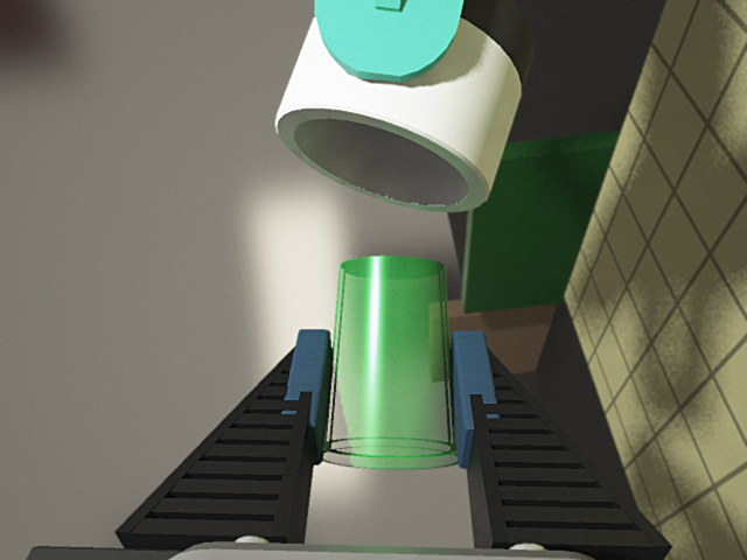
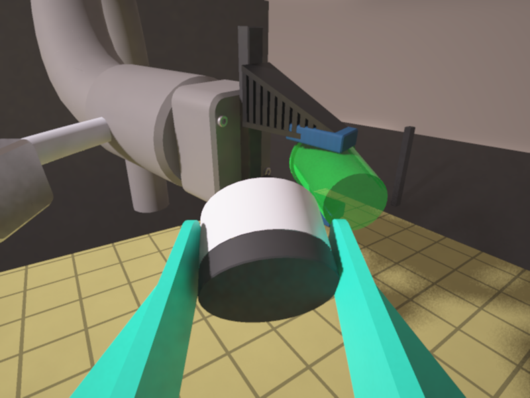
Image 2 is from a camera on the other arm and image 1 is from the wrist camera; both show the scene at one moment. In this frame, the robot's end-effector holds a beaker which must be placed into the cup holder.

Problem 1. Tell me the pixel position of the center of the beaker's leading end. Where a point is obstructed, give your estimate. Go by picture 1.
(391, 267)

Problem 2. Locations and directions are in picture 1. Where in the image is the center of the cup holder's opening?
(380, 167)

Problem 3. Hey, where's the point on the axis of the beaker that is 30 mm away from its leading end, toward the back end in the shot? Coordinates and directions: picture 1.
(390, 408)

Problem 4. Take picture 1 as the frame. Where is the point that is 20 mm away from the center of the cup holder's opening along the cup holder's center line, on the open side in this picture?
(338, 286)

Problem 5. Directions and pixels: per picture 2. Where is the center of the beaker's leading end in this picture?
(355, 203)

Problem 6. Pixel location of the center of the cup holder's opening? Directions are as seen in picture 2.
(260, 219)

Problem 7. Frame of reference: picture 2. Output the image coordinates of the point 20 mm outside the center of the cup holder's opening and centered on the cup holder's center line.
(254, 174)

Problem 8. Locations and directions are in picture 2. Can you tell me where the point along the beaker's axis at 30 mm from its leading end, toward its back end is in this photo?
(328, 168)

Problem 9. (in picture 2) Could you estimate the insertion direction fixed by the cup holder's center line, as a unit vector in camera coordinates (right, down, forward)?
[0.11, 0.73, -0.67]

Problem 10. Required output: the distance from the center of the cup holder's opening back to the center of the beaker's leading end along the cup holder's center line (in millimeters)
8.6 mm

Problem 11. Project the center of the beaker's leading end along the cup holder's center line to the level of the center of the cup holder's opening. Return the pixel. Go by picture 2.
(363, 223)

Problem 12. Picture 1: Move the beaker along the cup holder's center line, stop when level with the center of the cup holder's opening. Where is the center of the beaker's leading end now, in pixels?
(404, 230)

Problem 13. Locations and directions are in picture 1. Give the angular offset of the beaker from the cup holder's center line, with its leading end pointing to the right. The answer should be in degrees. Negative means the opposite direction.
-18

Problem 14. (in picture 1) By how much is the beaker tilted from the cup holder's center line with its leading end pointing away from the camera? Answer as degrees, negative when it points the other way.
2

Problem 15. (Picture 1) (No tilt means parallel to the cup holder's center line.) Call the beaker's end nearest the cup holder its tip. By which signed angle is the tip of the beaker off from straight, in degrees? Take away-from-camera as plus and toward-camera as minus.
+2°

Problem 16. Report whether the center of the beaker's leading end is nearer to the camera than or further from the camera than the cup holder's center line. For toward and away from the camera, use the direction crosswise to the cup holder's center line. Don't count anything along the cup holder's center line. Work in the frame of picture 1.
further

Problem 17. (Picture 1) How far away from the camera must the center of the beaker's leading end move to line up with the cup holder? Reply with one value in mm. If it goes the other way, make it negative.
-33.1
